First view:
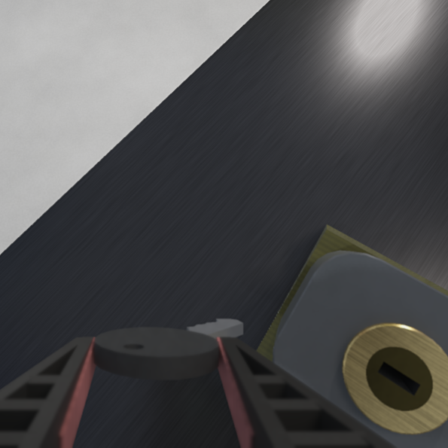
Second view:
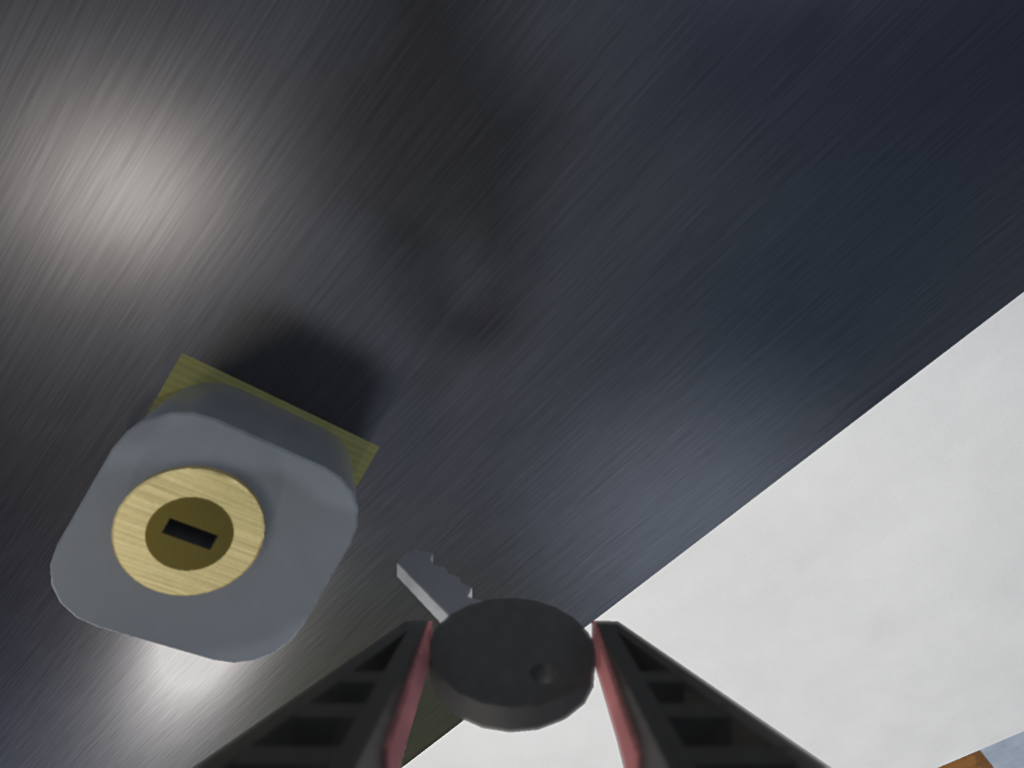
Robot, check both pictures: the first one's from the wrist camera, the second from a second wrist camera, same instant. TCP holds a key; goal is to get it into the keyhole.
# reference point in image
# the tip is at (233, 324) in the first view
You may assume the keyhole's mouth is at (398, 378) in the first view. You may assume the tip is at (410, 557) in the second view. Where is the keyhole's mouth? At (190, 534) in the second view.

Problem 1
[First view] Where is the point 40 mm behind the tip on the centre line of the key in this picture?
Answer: (145, 353)
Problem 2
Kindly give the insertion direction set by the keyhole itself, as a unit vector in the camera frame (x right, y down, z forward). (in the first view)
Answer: [0.31, 0.19, 0.93]
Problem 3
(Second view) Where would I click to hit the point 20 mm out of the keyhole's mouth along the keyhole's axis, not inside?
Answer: (160, 592)
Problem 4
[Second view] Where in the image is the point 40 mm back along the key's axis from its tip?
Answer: (527, 670)
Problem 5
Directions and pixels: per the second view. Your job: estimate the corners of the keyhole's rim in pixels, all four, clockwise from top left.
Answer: (170, 517), (218, 535), (210, 550), (161, 532)
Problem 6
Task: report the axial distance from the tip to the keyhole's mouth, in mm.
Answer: 1.8 mm
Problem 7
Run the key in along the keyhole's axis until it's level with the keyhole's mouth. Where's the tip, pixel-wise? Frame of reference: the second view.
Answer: (409, 553)
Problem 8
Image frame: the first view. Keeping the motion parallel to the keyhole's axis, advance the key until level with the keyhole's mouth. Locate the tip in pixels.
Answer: (234, 323)
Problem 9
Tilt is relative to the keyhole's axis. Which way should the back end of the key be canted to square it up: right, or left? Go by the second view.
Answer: It should be canted left.
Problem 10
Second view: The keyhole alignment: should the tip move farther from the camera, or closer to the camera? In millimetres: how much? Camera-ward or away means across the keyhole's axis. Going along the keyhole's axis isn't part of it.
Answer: closer, 5.2 mm
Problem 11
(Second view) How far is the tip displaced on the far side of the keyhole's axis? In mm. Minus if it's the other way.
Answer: +5.2
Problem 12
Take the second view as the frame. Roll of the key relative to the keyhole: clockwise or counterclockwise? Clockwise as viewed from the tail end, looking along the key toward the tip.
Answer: counterclockwise
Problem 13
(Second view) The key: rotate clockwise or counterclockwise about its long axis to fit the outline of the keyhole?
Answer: clockwise
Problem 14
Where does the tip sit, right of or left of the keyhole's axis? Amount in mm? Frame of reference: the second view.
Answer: right, 40.5 mm
